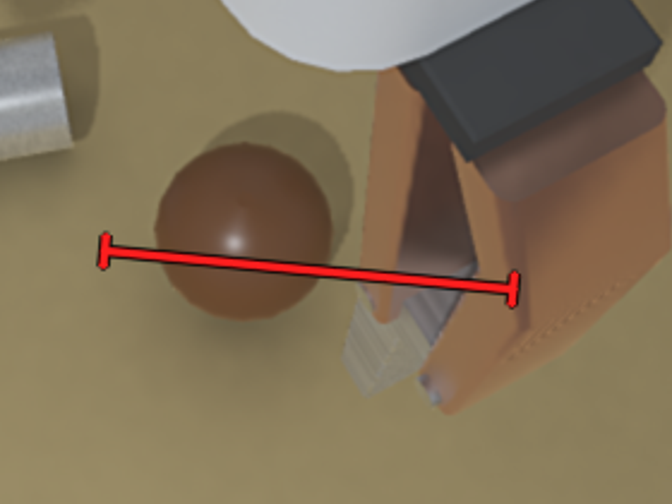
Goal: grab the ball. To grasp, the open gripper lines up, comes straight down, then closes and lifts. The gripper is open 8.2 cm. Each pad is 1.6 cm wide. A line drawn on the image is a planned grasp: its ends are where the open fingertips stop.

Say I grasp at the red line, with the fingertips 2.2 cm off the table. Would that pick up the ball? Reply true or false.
true
